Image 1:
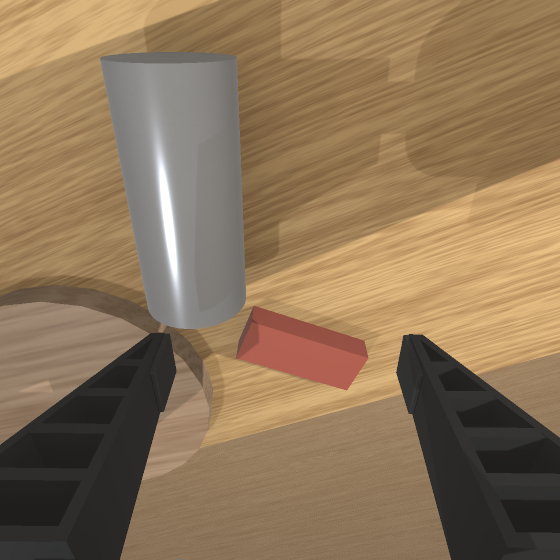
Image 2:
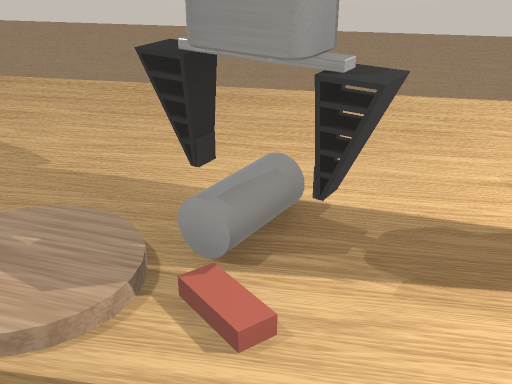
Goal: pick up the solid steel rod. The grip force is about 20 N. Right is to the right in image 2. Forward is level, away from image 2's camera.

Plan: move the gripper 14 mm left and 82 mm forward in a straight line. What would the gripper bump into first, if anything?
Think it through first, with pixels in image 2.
Path of the gripper's tip: [260, 177] to [239, 128]
Height above the table: 61 mm to 61 mm
Nothing is in the way.
Answer: Nothing
